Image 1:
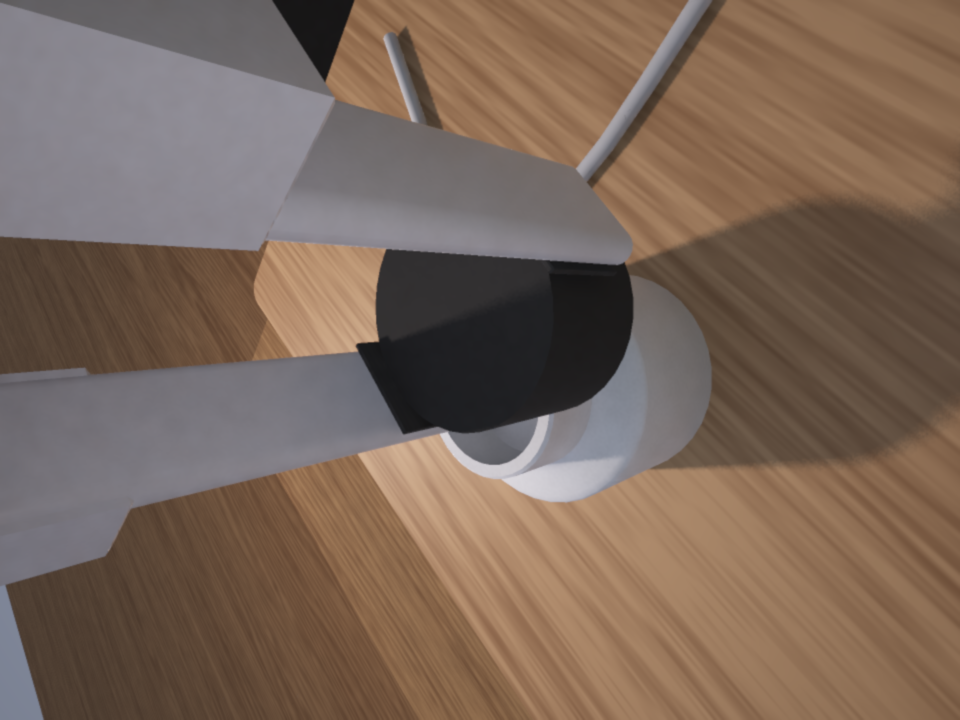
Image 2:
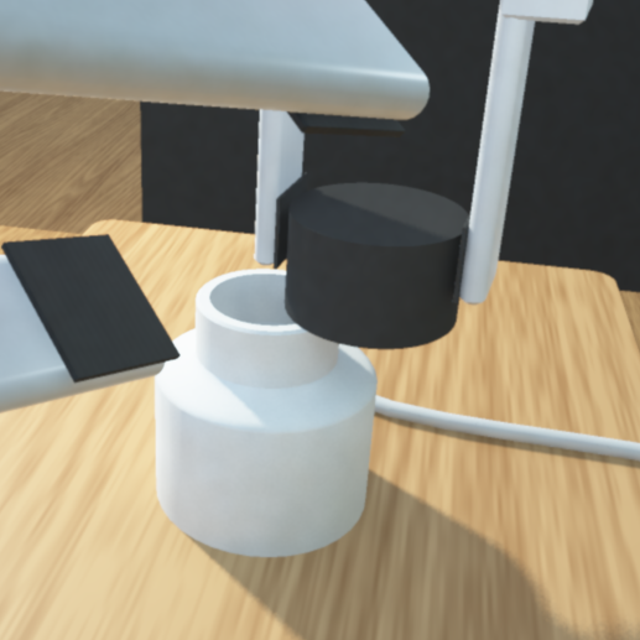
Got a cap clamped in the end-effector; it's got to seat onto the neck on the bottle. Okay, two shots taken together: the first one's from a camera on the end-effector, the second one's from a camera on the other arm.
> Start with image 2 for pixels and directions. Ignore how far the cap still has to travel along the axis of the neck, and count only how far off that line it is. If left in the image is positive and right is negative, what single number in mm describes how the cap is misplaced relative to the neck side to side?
-26.1 mm

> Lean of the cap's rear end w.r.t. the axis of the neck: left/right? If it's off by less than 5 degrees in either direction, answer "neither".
neither

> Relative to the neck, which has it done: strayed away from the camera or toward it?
toward

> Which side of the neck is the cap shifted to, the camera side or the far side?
The camera side, 2.2 mm.
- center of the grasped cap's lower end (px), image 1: [540, 309]
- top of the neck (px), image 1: [484, 398]
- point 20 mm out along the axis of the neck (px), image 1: [421, 410]
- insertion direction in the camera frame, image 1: [0.66, -0.08, 0.74]
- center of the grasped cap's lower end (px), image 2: [369, 308]
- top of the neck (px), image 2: [268, 298]
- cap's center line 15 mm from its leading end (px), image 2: [374, 255]
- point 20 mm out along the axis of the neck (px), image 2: [272, 227]
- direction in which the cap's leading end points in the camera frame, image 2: [-0.01, 0.91, 0.41]
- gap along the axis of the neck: 0.2 mm
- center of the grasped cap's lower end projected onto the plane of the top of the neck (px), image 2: [369, 309]
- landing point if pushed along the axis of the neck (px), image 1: [540, 309]

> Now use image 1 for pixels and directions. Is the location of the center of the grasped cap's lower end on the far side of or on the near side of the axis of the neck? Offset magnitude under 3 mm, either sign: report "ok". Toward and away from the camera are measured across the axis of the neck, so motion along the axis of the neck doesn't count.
near side

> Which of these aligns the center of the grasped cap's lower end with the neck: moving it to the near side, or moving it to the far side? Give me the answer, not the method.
far side
